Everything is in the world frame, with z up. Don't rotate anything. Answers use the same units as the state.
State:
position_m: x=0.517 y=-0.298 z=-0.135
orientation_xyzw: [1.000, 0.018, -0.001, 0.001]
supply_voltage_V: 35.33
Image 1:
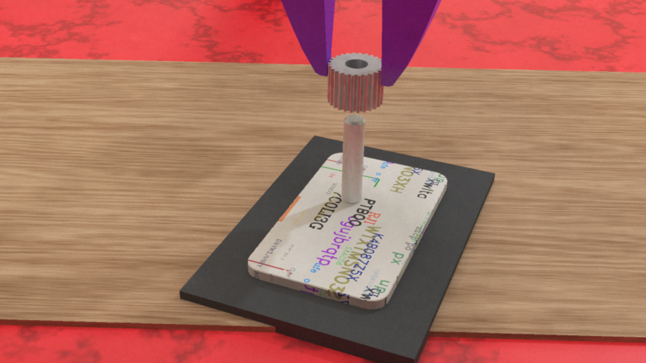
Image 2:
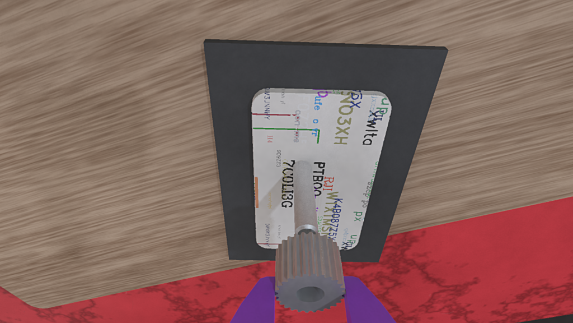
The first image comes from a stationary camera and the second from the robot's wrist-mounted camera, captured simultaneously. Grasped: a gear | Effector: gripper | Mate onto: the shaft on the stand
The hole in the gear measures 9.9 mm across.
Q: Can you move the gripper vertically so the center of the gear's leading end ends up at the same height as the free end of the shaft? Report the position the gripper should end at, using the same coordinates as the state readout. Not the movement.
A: x=0.517 y=-0.298 z=-0.144
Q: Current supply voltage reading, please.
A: 35.33 V
